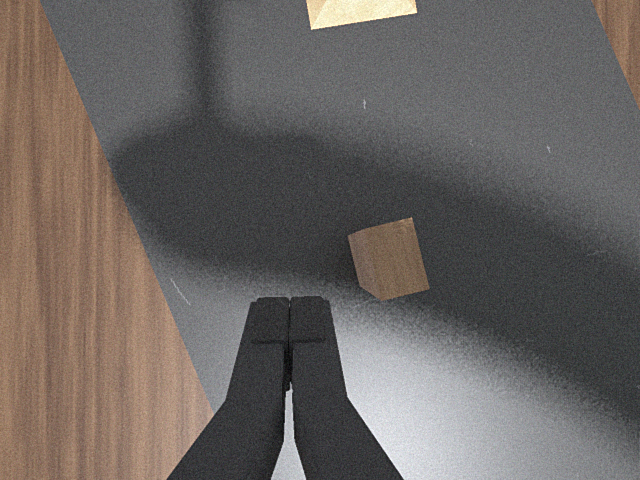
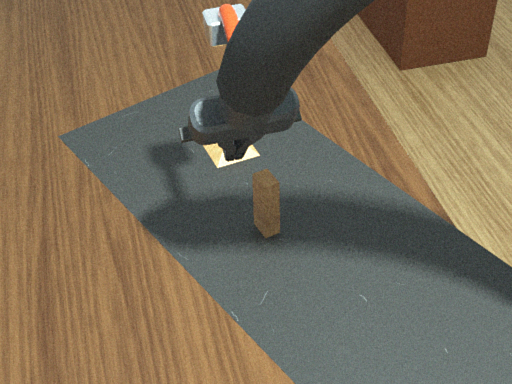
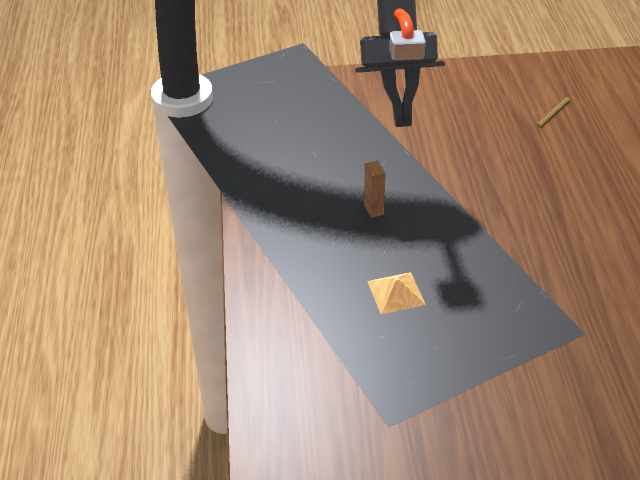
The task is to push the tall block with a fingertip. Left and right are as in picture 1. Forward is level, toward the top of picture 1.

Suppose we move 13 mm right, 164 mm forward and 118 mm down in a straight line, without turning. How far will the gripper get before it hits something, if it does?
About 184 mm
